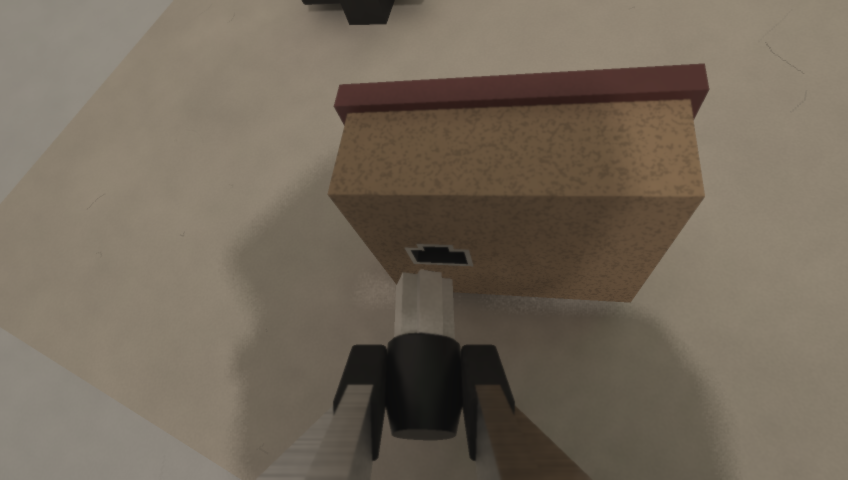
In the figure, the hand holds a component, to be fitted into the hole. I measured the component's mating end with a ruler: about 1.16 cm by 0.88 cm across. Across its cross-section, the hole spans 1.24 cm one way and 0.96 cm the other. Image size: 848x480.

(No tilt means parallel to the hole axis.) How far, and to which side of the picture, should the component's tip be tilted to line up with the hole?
6.8° to the right

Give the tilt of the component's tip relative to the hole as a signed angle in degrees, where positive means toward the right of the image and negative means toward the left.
-6.8°

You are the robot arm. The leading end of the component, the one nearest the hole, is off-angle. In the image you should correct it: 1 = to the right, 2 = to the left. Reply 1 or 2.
1

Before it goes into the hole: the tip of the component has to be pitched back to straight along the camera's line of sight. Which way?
Toward the lens

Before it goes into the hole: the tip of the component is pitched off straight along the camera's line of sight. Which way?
Away from the lens

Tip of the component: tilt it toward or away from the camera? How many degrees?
Toward, 10.4°

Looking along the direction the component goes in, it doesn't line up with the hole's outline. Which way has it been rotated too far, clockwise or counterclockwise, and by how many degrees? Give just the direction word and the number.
clockwise 27.1

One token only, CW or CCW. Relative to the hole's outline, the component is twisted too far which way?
CW

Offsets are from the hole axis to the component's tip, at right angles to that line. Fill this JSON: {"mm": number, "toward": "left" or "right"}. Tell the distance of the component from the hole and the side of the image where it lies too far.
{"mm": 2.9, "toward": "left"}

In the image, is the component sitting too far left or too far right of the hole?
Left

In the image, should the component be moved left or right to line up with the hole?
Right

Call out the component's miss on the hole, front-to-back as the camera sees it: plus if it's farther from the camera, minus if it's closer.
+2.2 mm
